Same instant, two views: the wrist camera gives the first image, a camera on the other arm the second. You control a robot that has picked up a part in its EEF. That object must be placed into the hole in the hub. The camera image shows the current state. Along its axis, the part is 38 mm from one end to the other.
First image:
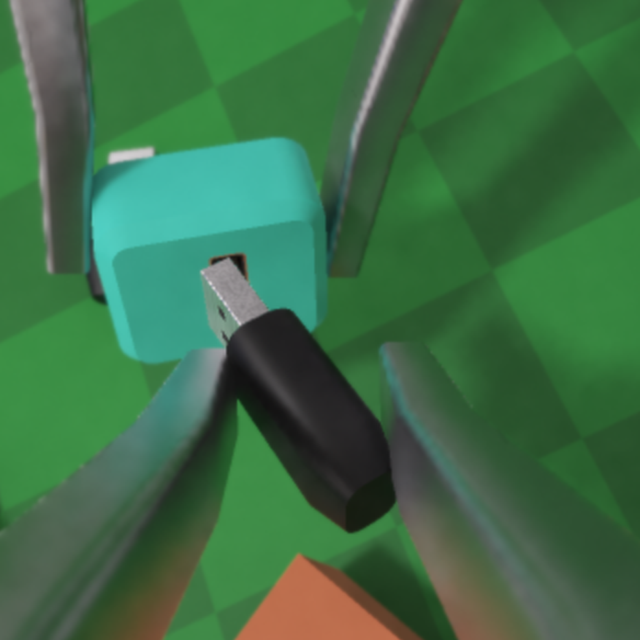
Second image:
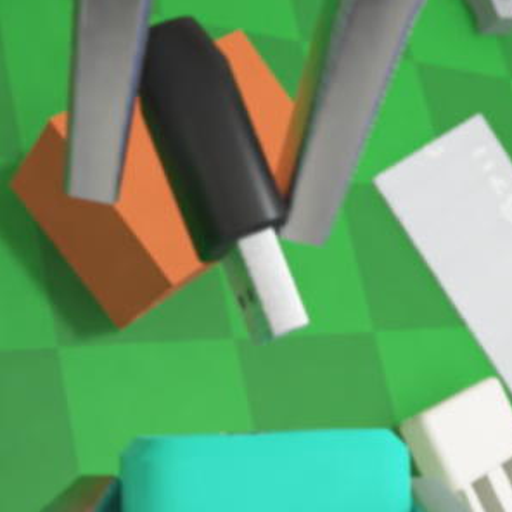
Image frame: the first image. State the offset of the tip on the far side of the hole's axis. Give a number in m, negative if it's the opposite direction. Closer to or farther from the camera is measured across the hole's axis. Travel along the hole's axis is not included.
-0.0120
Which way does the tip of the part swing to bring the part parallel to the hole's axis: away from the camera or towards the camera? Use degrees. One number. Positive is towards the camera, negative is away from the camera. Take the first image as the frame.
-1
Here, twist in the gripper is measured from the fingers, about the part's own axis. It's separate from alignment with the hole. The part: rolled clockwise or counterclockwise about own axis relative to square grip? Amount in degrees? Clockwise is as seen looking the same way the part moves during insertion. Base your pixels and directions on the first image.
0°
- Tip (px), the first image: (218, 291)
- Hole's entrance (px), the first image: (230, 283)
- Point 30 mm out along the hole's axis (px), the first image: (263, 445)
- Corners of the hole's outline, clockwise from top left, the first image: (210, 258), (243, 253), (249, 306), (218, 311)
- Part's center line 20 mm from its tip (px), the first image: (292, 393)
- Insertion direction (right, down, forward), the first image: [-0.23, -0.71, 0.66]
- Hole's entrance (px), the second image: (245, 433)
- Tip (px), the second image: (280, 336)
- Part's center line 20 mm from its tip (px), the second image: (219, 181)
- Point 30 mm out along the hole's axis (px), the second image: (238, 210)
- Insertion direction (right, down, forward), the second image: [0.03, 1.00, -0.04]
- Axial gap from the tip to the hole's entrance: 0.0118 m
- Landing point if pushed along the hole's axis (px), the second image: (283, 433)
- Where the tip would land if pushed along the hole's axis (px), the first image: (207, 232)
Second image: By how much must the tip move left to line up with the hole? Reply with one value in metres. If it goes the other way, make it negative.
+0.0048
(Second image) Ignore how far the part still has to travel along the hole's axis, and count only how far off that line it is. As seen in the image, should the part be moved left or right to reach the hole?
Left
